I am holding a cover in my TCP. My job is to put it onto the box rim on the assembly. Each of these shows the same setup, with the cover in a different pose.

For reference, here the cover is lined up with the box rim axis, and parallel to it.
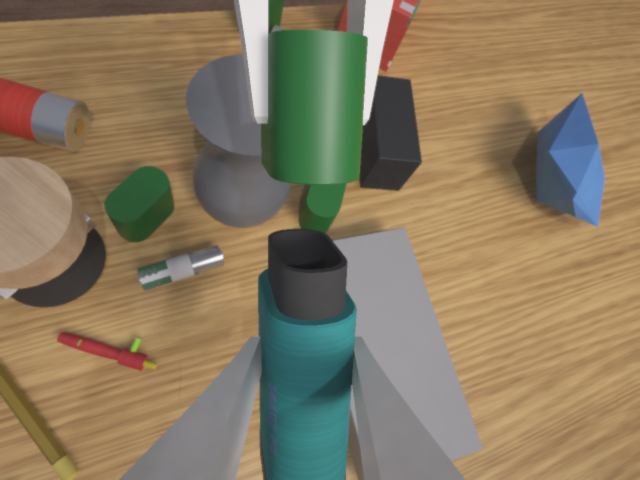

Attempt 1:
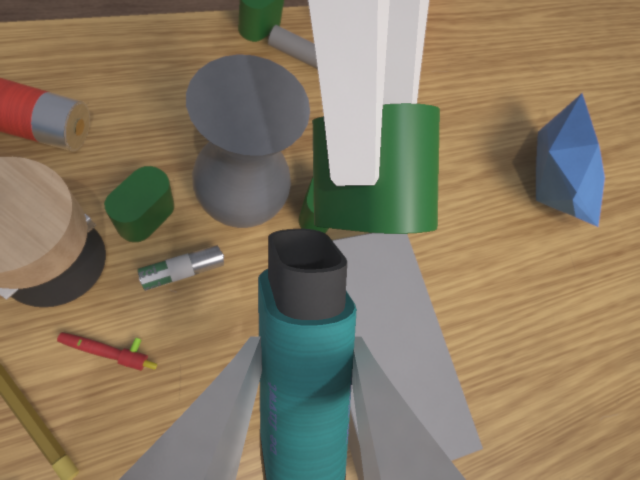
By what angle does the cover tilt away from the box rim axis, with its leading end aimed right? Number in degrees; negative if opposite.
3
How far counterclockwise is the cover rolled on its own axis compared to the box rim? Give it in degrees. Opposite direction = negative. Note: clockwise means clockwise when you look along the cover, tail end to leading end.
25
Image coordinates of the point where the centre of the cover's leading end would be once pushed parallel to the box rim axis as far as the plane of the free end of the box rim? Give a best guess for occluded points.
(370,244)

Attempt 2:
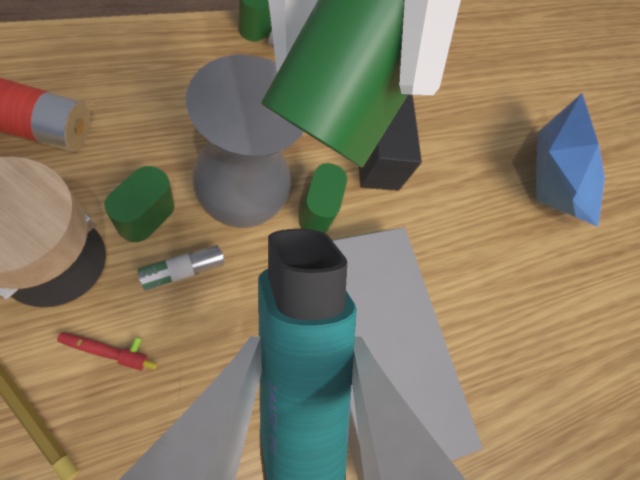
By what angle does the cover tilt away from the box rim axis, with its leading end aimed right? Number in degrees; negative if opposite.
-30
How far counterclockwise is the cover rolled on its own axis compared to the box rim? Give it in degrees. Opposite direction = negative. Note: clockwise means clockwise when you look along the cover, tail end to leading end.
-35
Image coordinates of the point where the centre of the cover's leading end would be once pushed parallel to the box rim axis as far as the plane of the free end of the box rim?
(312,257)

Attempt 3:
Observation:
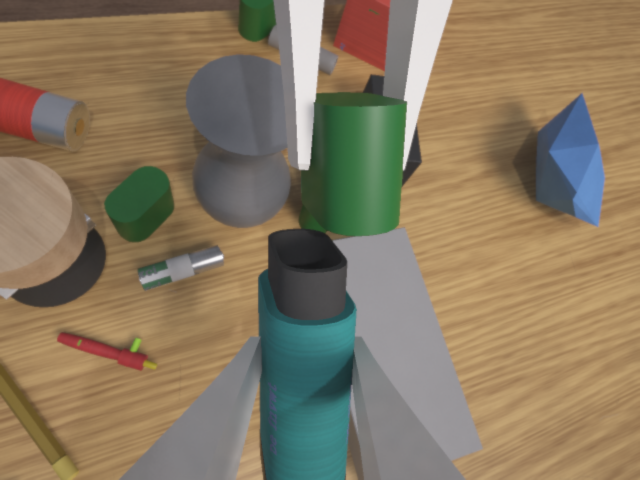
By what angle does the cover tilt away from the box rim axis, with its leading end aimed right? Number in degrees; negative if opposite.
2
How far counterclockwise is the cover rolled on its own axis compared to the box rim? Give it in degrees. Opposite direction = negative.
3
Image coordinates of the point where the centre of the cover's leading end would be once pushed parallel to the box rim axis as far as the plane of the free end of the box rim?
(345,240)

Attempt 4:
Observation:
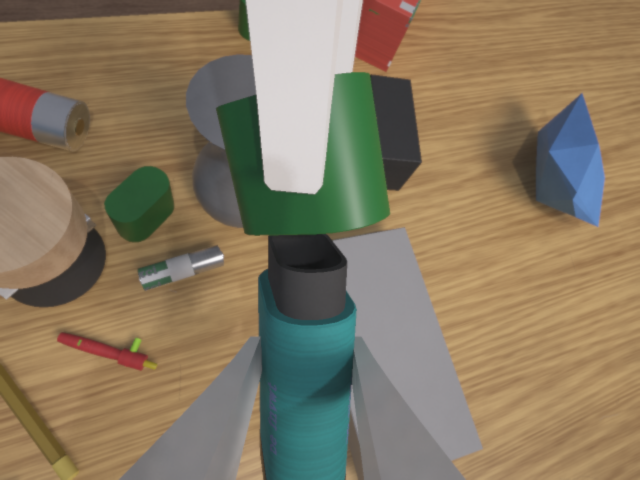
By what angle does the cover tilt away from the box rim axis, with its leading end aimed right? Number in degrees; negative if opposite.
12
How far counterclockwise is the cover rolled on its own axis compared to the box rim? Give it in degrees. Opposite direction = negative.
42
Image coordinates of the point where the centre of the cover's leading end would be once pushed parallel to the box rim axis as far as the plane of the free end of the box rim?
(312,263)
